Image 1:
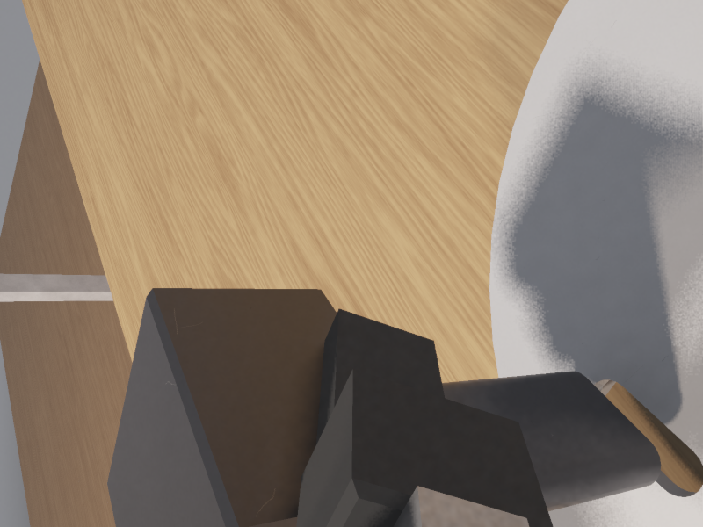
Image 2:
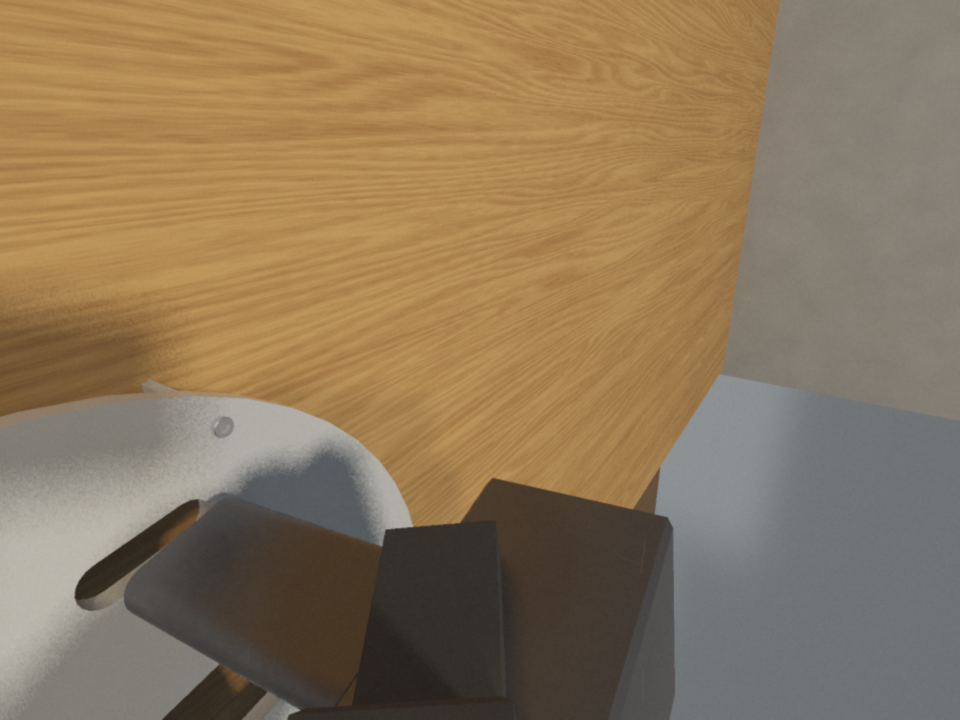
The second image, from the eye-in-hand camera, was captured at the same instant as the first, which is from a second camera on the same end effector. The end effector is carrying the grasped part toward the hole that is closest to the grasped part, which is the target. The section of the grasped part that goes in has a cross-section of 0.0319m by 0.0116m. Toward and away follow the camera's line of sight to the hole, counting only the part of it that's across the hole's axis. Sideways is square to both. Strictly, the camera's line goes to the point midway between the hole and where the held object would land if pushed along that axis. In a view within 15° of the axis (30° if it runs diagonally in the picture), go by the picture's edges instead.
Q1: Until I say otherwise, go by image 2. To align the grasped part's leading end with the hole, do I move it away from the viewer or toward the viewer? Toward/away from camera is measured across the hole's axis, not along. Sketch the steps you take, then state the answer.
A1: Image 2: leading end at (187, 550), hole at (149, 551)
Image 1: leading end at (607, 425), hole at (641, 435)
Let g be the gap along the axis, d the offset away from image 2's camera, and s the offset downward in image 2
s ≈ -4.6 mm
In image 2 it looks 6.2 mm out along the axis: 0.62 g + 0.78 d + 0.02 s = 6.2
In image 1 it looks 6.2 mm out along the axis: 0.5 g - 0.59 d - 0.64 s = 6.2
Solving: g = 8.3 mm, d = 1.5 mm
Final answer: toward
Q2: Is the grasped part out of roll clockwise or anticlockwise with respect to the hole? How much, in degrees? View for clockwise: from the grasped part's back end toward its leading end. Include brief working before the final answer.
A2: Across its leading end, its midline runs from (129, 601) to (236, 507)
Matched to the hole, that would run from (128, 600) to (237, 508)
So it's rolled about 2° anticlockwise
Final answer: anticlockwise, 2°
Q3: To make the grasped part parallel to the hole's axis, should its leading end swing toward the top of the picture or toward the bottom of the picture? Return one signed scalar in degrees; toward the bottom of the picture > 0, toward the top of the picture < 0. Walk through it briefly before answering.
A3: Leading end at (187, 550)
50 mm back along its center line: (348, 620)
If it were straight, that would be at (335, 652)
The difference has a component of 33.1 px toward the top of the picture
At about 6.14 px/mm, that's 33.1 / 6.14 = 5.4 mm
Its back end leans asin(5.4 / 50) = 6° that way, so its leading end points toward the bottom of the picture
Final answer: -6
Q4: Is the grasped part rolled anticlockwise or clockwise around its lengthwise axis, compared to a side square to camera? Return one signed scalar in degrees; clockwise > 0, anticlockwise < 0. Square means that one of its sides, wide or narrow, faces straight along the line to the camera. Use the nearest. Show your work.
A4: Across its leading end, its midline runs from (129, 601) to (236, 507)
Square to the camera, that would run from (148, 614) to (223, 492)
So it's rolled about 25° clockwise
Final answer: 25
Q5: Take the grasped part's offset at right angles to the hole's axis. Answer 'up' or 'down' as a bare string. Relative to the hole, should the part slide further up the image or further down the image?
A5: down
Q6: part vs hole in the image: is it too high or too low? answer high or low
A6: high
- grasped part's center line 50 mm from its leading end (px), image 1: (440, 452)
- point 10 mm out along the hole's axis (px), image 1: (619, 441)
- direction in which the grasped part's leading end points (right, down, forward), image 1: [0.84, 0.03, 0.54]
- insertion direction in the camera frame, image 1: [0.78, 0.03, 0.63]
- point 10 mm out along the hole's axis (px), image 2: (172, 568)
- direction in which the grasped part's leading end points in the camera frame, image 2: [-0.87, -0.09, 0.49]
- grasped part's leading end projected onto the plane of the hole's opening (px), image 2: (168, 537)
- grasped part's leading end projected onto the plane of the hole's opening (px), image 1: (626, 420)
